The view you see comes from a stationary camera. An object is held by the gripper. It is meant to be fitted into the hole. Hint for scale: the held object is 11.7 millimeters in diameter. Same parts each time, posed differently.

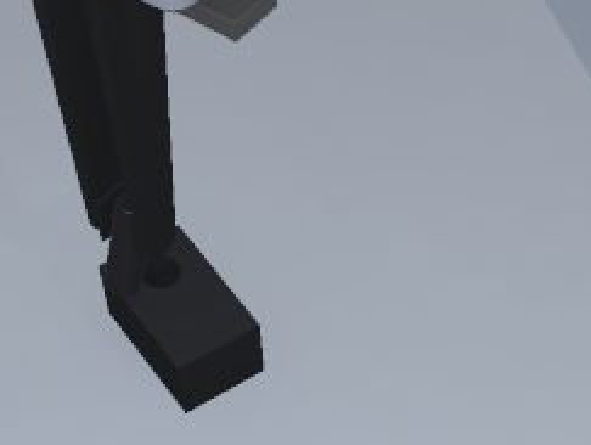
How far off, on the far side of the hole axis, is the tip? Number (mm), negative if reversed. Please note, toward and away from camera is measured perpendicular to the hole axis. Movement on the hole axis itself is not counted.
-3.3

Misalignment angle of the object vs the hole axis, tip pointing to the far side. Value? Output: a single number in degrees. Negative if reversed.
-10

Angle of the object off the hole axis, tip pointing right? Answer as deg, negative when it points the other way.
-16
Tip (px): (122, 283)
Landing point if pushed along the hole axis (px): (123, 287)

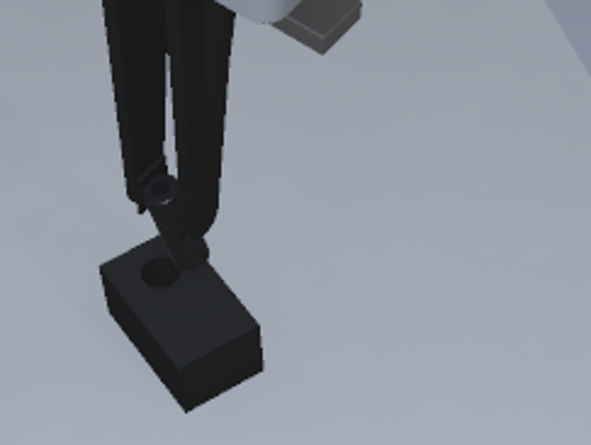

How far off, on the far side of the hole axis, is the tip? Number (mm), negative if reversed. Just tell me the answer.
+1.9

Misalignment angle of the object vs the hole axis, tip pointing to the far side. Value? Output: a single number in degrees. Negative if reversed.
-3

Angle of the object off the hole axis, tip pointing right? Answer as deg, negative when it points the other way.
+12
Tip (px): (191, 256)
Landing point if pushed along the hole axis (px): (192, 262)

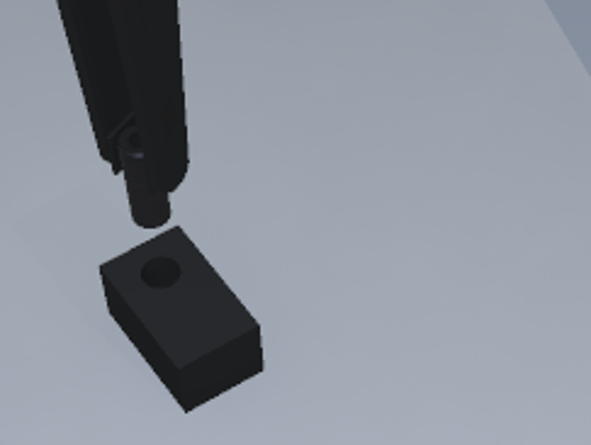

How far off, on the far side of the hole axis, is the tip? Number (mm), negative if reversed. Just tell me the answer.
+0.2

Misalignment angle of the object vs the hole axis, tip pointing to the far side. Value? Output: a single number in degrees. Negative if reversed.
0

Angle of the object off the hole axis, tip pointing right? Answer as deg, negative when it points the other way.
0
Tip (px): (151, 213)
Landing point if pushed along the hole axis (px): (161, 271)

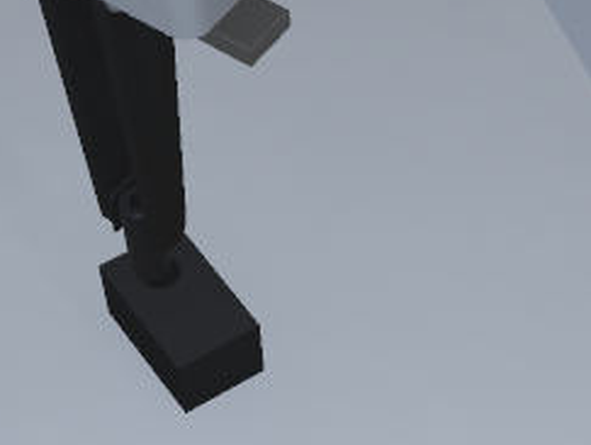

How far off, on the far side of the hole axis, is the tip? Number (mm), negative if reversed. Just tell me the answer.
+2.8

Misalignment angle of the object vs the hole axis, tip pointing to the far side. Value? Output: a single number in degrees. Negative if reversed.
+1

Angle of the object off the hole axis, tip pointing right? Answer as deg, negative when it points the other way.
0
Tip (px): (149, 266)
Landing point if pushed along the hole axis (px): (149, 266)

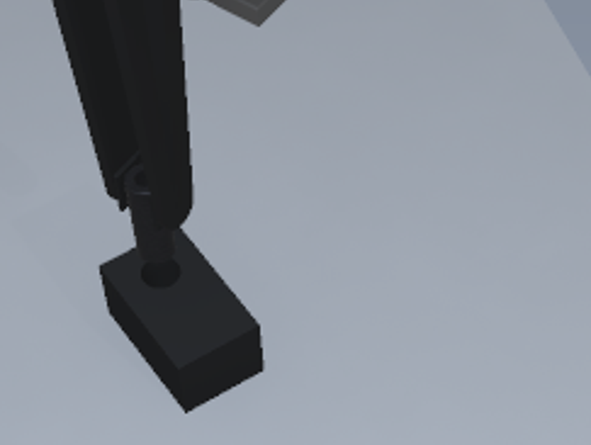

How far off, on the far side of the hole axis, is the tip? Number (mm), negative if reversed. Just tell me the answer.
0.0

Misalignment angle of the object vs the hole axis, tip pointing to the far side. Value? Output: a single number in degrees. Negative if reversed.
0

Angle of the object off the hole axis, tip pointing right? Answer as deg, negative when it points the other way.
0
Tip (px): (156, 248)
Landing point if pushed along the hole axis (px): (160, 272)

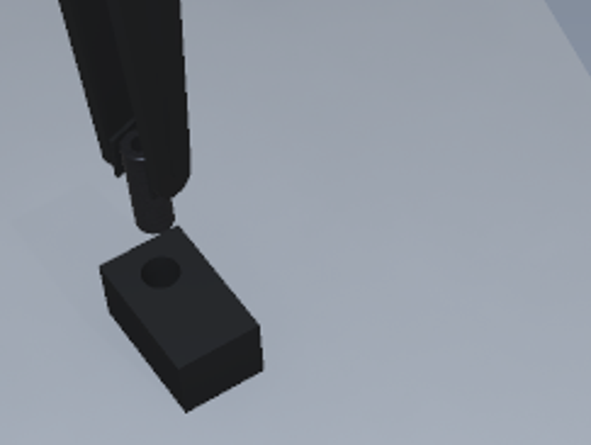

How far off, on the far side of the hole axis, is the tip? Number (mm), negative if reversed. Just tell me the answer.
-2.3

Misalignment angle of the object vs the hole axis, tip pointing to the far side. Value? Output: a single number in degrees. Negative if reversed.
-2

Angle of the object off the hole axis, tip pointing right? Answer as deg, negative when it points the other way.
+1
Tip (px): (155, 218)
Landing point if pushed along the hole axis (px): (165, 277)
